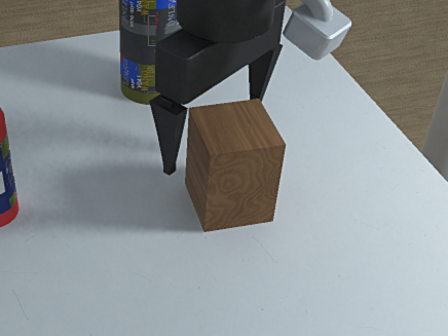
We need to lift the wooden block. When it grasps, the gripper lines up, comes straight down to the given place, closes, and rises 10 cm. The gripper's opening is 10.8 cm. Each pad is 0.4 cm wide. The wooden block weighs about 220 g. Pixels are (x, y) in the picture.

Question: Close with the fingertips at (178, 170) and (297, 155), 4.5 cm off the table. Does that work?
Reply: Yes.
